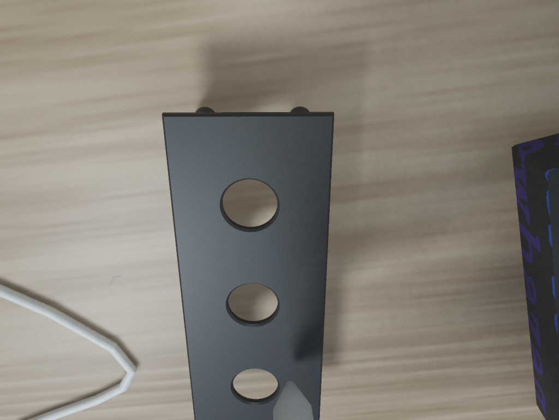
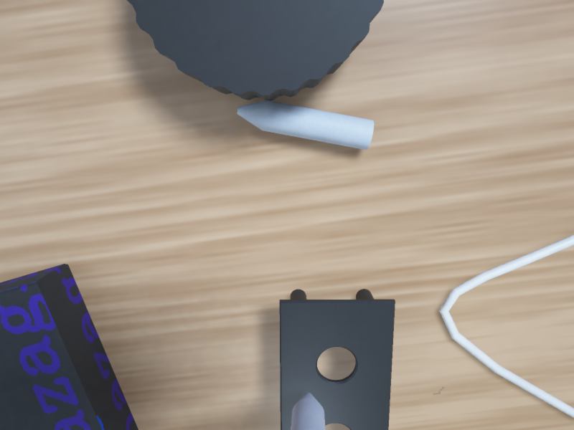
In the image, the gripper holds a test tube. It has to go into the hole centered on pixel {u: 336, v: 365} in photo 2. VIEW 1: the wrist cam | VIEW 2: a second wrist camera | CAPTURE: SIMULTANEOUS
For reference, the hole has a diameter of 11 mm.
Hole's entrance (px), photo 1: [255, 387]
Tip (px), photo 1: [290, 384]
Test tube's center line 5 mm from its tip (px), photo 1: [291, 401]
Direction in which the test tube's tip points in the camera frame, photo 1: [-0.05, -0.45, 0.89]
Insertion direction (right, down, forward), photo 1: [0.00, -0.44, 0.90]
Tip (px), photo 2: [308, 395]
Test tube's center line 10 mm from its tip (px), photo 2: [308, 420]
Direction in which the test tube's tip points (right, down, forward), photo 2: [0.05, -0.20, 0.98]
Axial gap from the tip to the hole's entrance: 5 mm
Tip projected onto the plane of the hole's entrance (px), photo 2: [307, 384]
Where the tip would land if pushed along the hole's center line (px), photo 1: [289, 368]
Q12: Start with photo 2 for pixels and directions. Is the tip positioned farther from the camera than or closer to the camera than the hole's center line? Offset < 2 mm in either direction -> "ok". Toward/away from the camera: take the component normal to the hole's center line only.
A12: Farther
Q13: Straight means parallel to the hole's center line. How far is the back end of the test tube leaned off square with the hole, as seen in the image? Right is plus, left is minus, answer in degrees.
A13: -3°
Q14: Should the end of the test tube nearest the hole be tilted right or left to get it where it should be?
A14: left
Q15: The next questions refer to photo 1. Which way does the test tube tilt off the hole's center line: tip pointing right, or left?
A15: Left
